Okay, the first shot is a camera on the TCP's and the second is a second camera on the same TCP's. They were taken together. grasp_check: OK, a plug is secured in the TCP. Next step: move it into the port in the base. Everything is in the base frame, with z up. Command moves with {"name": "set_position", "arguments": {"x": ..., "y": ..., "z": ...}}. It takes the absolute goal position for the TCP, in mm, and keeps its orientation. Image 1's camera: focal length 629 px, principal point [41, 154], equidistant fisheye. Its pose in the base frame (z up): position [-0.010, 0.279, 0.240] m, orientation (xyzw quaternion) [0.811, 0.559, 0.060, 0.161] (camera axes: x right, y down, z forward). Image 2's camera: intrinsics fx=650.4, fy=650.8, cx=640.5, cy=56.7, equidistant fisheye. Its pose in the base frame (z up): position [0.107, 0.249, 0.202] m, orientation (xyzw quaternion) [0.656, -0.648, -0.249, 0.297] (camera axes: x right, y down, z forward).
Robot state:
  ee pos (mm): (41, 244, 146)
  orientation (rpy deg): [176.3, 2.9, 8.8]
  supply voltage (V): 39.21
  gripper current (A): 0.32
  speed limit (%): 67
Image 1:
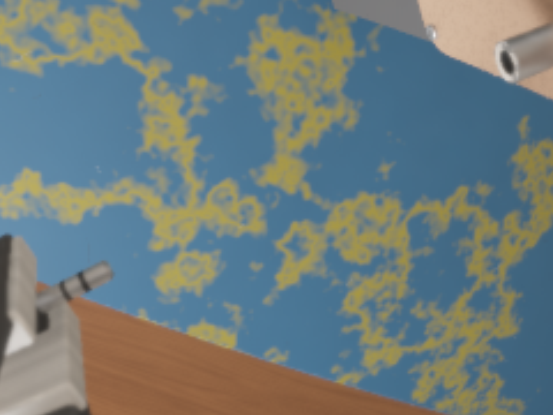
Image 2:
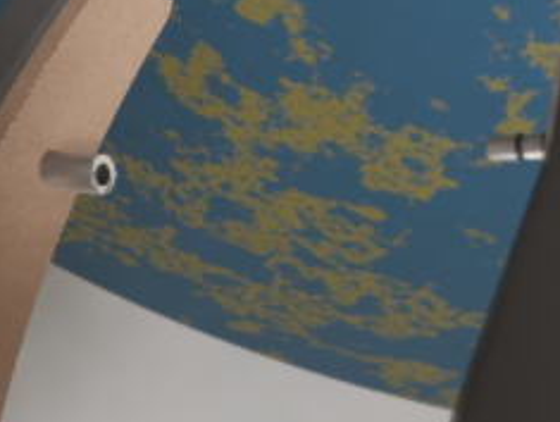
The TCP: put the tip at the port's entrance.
{"name": "set_position", "arguments": {"x": 30, "y": 319, "z": 146}}
